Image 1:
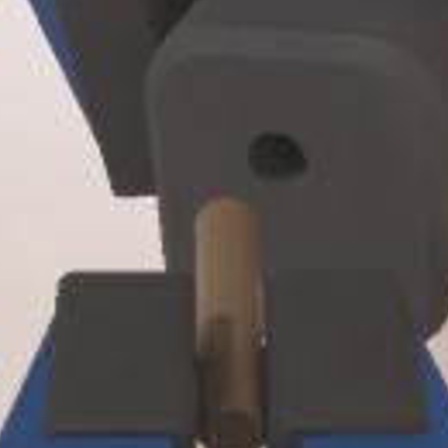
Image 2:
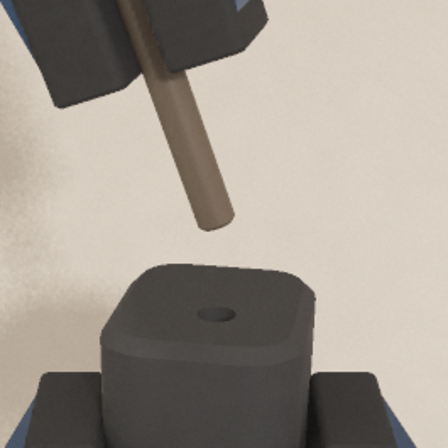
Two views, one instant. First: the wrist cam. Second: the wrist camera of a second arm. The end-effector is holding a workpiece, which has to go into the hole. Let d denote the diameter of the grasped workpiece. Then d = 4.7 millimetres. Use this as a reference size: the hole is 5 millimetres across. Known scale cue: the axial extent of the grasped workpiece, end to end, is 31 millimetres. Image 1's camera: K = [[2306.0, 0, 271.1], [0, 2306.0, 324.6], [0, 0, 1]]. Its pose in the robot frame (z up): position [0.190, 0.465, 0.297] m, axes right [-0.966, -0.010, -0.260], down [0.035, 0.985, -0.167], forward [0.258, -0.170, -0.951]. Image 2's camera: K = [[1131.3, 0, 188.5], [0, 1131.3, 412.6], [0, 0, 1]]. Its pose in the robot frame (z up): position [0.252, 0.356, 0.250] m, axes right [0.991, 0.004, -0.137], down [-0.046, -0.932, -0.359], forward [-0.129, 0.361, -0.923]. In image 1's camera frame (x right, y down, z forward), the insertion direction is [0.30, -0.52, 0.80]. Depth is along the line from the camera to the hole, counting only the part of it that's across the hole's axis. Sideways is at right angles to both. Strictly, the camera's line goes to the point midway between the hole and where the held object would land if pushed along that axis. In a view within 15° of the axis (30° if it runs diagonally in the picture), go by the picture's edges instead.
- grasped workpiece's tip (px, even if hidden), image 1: (226, 223)
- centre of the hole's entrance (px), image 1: (276, 160)
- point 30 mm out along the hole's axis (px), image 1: (148, 355)
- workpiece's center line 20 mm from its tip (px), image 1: (230, 353)
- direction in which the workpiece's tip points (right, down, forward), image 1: [-0.03, -0.49, 0.87]
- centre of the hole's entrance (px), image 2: (216, 314)
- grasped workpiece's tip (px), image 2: (217, 224)
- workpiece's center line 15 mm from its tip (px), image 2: (175, 105)
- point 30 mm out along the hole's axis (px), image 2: (220, 72)
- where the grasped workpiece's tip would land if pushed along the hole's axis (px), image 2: (216, 317)
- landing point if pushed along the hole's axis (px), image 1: (274, 150)
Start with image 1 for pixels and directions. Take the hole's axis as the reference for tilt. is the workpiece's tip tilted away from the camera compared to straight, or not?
yes
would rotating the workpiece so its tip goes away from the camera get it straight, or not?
no
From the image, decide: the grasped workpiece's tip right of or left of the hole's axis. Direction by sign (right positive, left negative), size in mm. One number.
-1
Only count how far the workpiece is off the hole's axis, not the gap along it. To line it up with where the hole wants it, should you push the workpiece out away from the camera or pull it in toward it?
Push out
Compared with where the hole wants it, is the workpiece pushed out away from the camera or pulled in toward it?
Pulled in
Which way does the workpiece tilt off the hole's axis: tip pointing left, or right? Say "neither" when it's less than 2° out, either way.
left
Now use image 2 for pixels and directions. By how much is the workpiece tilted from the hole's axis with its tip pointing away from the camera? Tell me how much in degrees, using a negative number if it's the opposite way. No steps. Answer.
-1
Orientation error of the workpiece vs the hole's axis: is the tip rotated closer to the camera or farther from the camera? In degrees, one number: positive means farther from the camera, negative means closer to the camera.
-1
